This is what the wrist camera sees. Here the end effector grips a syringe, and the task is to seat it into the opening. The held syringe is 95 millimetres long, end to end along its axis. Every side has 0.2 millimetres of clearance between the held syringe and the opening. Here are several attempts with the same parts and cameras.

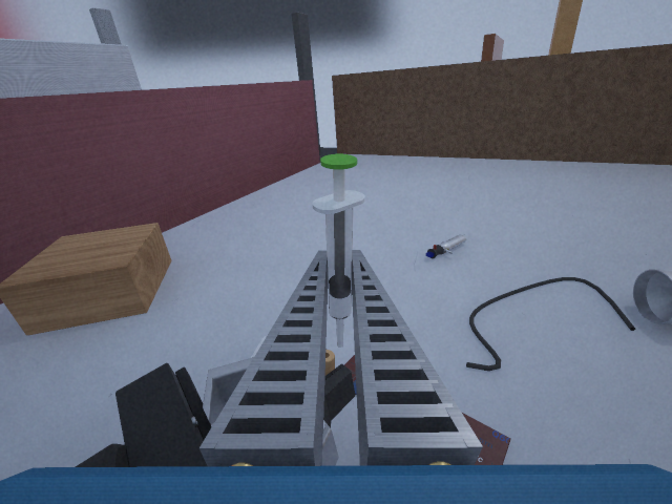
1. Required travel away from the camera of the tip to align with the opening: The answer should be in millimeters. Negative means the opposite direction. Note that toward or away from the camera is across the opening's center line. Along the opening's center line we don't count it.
5

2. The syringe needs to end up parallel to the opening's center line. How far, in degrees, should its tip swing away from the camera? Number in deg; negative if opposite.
-8

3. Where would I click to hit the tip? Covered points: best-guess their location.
[340, 345]

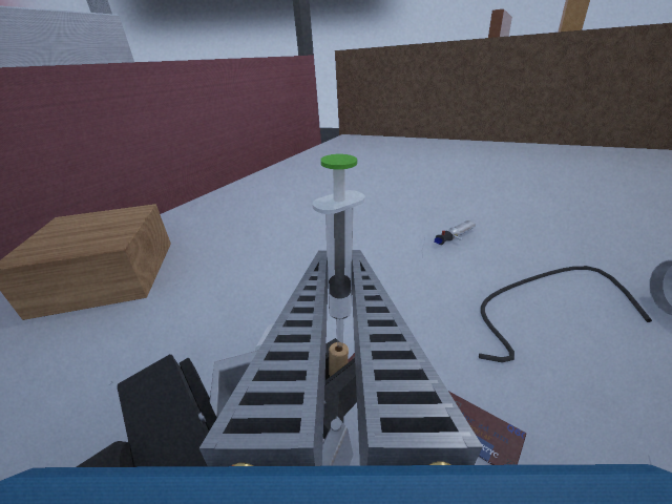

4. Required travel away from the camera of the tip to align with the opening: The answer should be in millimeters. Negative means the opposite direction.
-1

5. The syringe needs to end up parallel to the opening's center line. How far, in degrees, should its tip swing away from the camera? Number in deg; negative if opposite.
-5

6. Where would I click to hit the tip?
[340, 345]

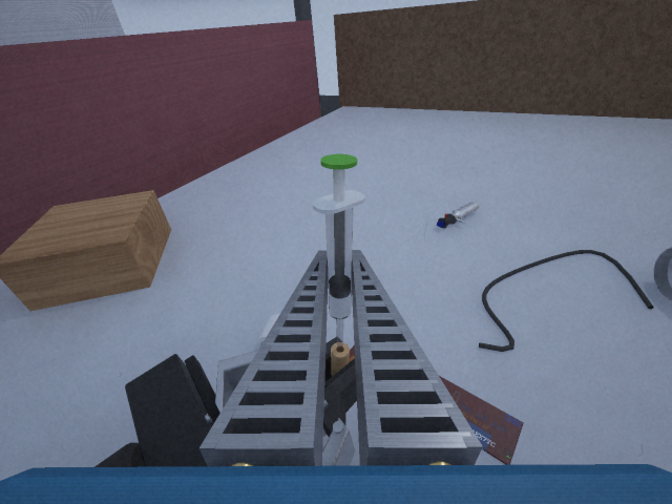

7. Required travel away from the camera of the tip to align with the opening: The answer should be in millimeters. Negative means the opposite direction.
0

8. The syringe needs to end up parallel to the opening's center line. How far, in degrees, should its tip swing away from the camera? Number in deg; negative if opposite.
0

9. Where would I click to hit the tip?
[340, 345]

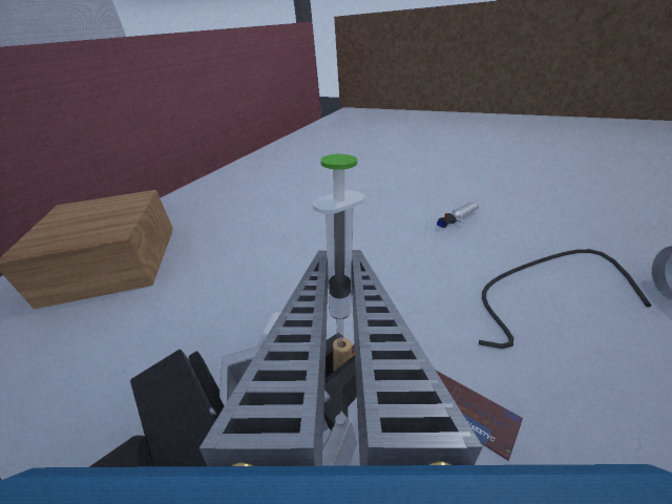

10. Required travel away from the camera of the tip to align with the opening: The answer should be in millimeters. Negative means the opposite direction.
3

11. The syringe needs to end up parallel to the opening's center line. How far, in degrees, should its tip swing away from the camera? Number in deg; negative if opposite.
0

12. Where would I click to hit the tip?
[340, 345]

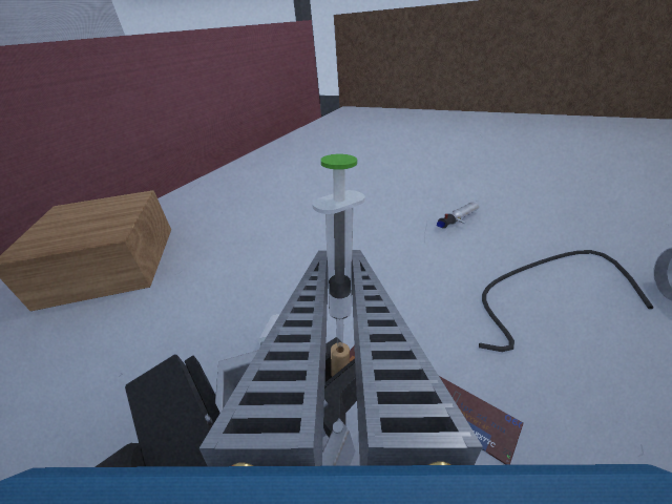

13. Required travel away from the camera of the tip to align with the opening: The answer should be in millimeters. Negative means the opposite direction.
0

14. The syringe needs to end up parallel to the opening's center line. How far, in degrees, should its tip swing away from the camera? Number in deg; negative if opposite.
0

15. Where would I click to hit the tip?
[340, 345]

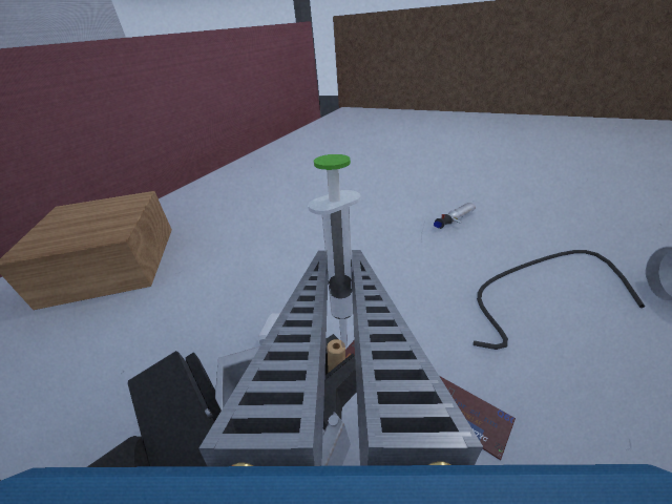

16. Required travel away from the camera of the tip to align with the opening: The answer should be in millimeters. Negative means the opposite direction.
4

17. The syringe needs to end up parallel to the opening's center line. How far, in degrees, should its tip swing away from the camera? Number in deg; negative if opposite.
0

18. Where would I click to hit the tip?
[344, 345]

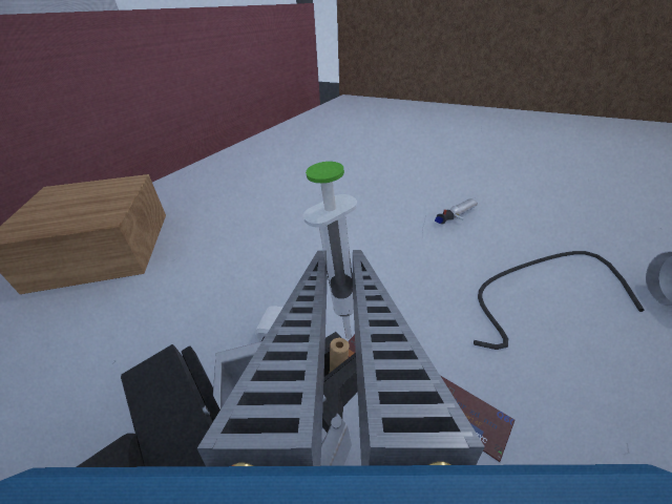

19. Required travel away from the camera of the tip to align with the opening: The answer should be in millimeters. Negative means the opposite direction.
-5

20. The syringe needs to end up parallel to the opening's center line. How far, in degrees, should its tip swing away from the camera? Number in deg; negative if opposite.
-6

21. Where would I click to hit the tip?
[348, 336]

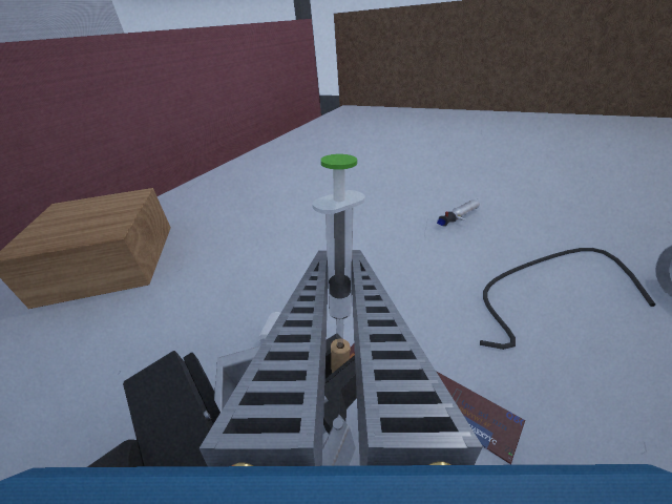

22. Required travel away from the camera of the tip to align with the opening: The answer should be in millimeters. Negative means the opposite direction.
0

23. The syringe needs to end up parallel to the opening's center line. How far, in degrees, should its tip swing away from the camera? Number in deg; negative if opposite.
0

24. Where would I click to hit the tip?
[340, 345]
